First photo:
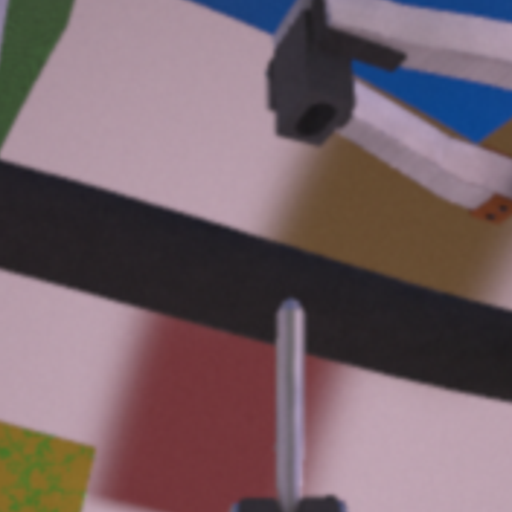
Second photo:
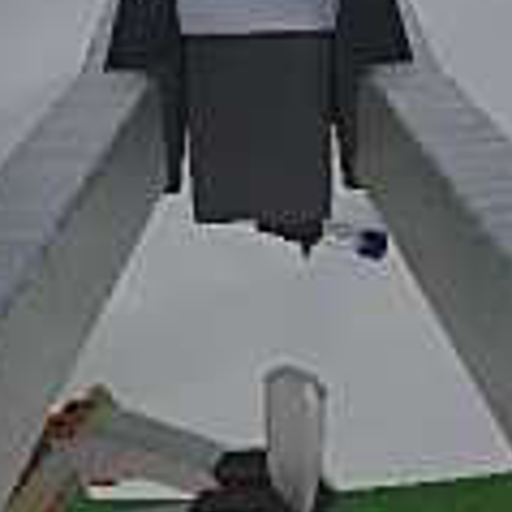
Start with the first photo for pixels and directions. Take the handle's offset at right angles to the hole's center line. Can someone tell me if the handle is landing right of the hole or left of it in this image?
It's landing left of it.
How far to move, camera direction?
2 mm toward the camera.
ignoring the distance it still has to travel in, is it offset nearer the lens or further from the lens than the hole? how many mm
further from the lens, 2 mm
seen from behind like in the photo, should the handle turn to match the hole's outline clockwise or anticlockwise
clockwise
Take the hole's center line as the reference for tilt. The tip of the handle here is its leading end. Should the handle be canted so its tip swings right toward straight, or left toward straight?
Left
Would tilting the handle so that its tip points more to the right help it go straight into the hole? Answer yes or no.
no
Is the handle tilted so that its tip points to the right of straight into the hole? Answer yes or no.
yes
